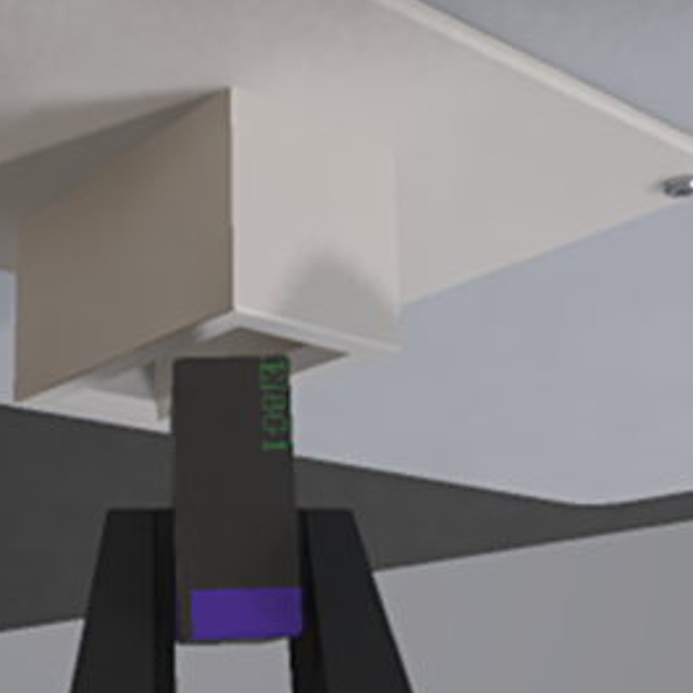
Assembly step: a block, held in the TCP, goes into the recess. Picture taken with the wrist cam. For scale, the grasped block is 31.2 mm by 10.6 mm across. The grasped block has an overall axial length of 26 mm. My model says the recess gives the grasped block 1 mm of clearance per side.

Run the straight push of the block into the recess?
No. Swing the block's rear end 3 deg nearer to the camera, pivoting on its leading end. Twist it 36 deg clockwise, as seen from its rear end. Shift the block 3.1 mm to the left and 20.5 mm further from the camera. Then guide it straight in.

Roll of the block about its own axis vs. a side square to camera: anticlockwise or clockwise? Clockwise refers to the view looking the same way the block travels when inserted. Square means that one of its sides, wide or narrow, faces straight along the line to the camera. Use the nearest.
Clockwise
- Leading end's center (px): (221,392)
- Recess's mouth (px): (193,379)
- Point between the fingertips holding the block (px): (227,518)
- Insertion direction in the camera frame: [0.00, -0.98, 0.19]
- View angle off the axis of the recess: 74 deg
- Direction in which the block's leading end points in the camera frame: [-0.03, -0.99, 0.14]
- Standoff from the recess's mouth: 7.5 mm
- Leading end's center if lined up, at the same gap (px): (193,440)
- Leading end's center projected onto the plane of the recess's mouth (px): (220,323)
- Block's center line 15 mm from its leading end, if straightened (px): (223,536)
